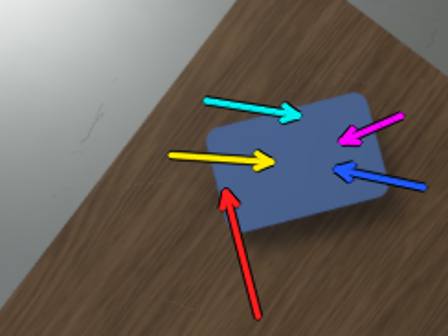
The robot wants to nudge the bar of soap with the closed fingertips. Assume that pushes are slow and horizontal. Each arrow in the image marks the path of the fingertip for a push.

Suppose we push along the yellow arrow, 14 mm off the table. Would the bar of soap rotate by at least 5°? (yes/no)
no

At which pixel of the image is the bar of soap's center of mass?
(294, 162)

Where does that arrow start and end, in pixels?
From (171, 155) to (270, 162)
